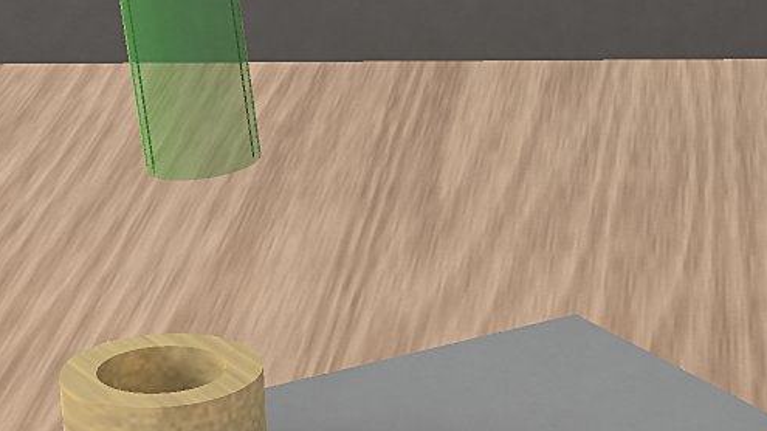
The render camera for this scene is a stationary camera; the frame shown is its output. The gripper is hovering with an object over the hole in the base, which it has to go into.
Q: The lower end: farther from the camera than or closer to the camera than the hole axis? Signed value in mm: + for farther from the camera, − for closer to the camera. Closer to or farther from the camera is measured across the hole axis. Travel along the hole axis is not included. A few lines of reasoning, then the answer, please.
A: Lower end at (203, 162), hole at (161, 369)
Gap along the axis ≈ 20.4 mm
Pushed straight in, it lands at (215, 375)
Its miss has a component of 9.7 px closer to the camera
Scale that way ≈ 3.94 px/mm
Offset = 9.7 / 3.94 = 2.5 mm
Final answer: -2.5

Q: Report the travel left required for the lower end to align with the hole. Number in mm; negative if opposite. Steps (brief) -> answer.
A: Lower end at (203, 162), hole at (161, 369)
Gap along the axis ≈ 20.4 mm
Pushed straight in, it lands at (215, 375)
Its miss has a component of 53.8 px right
Scale that way ≈ 10.89 px/mm
Offset = 53.8 / 10.89 = 4.9 mm
Final answer: +4.9
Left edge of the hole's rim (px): (96, 373)
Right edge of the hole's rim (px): (226, 365)
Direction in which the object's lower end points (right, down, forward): [0.13, 0.93, 0.34]
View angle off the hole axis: 69°
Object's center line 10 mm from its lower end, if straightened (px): (197, 53)
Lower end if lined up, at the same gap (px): (148, 157)
